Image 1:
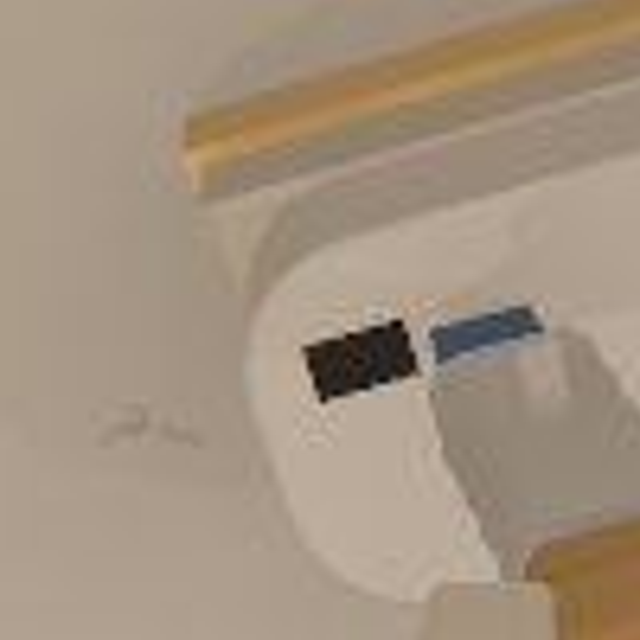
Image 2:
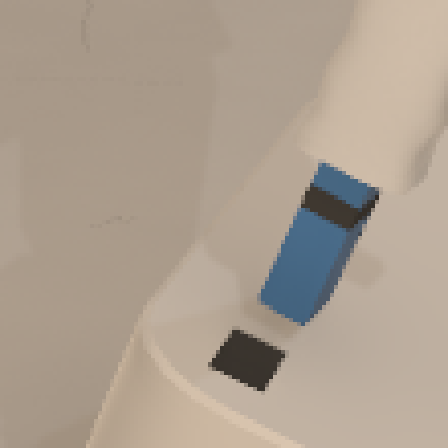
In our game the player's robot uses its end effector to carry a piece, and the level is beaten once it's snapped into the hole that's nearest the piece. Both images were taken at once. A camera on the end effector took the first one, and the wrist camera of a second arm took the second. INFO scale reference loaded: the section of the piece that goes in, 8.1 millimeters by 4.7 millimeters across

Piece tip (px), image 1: (483, 342)
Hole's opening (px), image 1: (361, 360)
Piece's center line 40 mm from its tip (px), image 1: (601, 542)
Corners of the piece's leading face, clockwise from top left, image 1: (430, 329), (525, 304), (536, 355), (442, 380)
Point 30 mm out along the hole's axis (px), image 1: (376, 520)
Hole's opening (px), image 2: (248, 359)
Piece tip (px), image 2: (291, 303)
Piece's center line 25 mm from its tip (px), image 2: (411, 48)
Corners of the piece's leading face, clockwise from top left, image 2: (257, 302), (281, 282), (325, 305), (303, 326)
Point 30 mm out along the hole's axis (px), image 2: (385, 51)
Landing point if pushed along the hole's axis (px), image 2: (284, 320)
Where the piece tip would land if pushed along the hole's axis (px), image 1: (481, 334)
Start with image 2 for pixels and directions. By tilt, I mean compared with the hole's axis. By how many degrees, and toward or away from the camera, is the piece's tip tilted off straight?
7 degrees, toward the camera.
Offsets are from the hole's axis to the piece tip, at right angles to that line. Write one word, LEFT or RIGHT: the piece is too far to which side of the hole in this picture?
RIGHT
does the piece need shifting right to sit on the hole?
no
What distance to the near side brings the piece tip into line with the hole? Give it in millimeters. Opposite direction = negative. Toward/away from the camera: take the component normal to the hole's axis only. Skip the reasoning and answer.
9.7
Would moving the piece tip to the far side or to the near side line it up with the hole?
Near side
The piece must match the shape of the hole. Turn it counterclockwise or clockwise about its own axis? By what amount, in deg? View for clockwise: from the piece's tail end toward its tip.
Counterclockwise, 4°
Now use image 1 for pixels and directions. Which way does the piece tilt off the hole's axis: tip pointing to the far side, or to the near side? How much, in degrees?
Far side, 1°
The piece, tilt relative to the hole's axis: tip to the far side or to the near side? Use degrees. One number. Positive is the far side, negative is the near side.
1
